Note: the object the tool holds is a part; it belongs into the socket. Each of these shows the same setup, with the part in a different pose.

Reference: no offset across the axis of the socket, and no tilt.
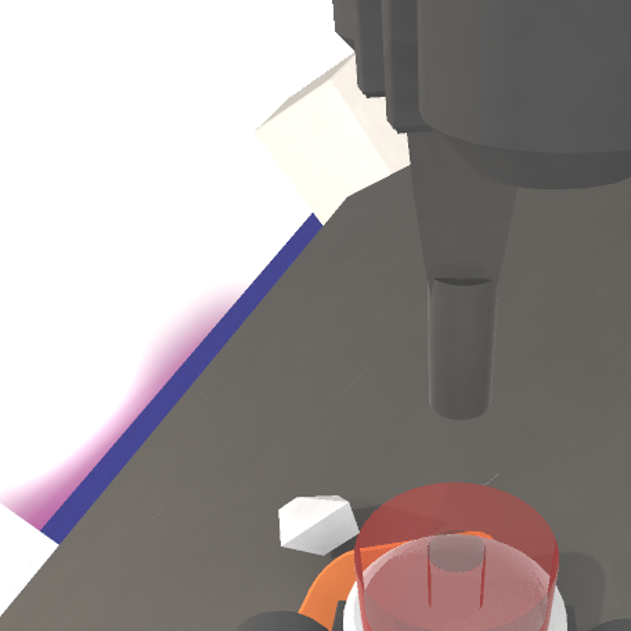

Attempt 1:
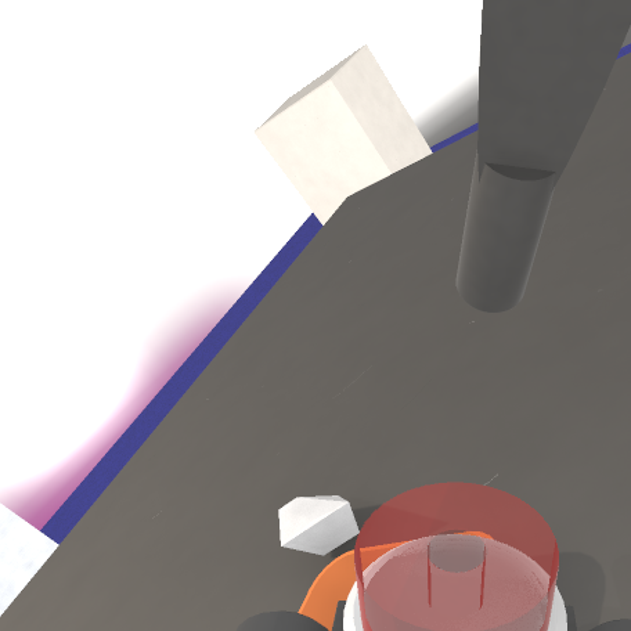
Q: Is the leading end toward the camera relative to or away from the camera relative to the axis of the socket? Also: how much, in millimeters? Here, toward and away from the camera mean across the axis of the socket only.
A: Away, 0.5 mm
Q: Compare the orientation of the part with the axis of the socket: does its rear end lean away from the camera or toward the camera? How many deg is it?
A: Toward, 21 degrees
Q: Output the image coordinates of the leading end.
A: (489, 287)

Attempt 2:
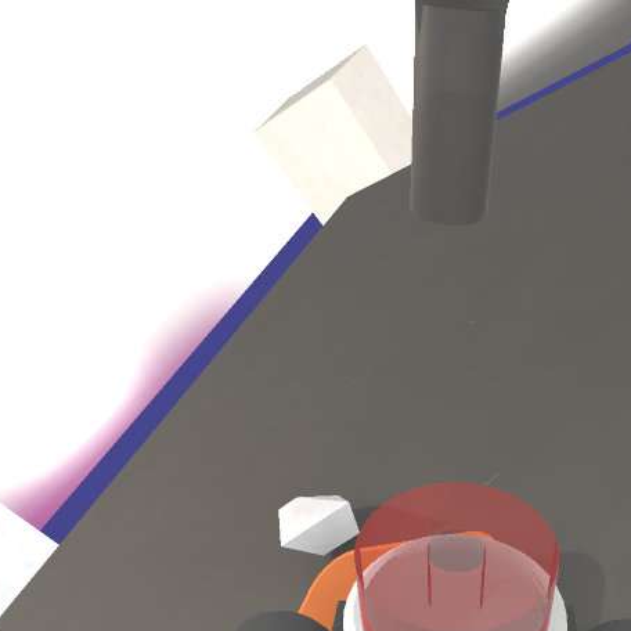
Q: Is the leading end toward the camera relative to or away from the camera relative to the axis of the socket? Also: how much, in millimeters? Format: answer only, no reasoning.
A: Toward, 0.7 mm
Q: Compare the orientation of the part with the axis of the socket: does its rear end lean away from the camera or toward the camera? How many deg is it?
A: Away, 2 degrees
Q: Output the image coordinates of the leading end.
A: (448, 212)

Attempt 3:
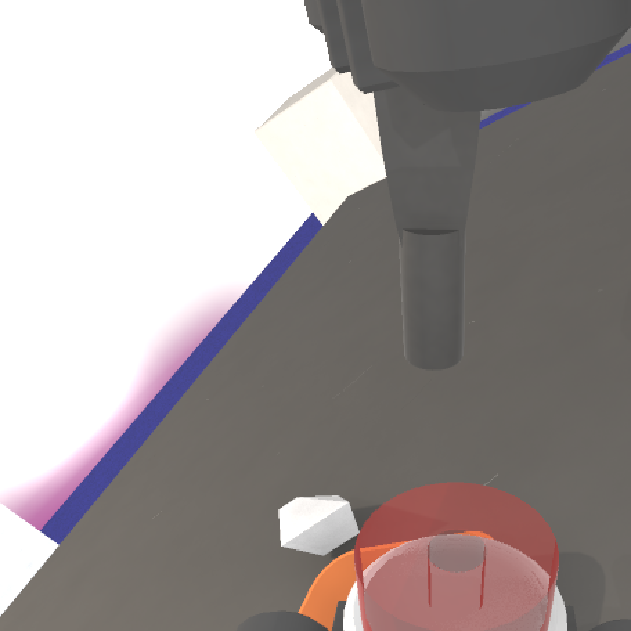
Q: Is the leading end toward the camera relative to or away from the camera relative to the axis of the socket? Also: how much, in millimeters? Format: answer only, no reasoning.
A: Away, 3.8 mm
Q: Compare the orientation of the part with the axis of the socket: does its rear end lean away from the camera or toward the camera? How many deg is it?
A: 0 degrees
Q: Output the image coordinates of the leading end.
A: (434, 355)
